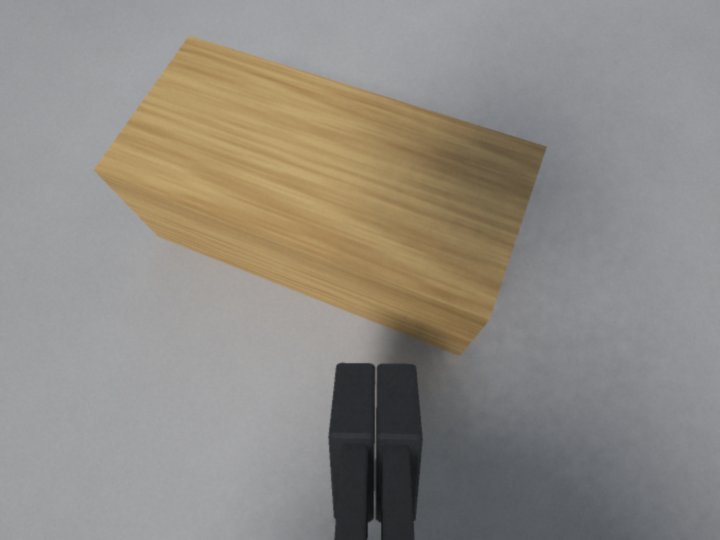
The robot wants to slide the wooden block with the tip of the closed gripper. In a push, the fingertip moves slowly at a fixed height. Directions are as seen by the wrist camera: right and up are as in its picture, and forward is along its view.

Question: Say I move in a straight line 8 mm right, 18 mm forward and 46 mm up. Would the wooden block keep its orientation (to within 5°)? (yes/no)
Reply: no

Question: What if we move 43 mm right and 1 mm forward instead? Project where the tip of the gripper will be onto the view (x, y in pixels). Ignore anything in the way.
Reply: (626, 405)

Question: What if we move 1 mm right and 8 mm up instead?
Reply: (382, 361)

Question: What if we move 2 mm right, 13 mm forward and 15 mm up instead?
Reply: (383, 309)

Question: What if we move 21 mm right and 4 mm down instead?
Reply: (499, 427)

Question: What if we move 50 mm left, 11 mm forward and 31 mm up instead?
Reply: (113, 228)
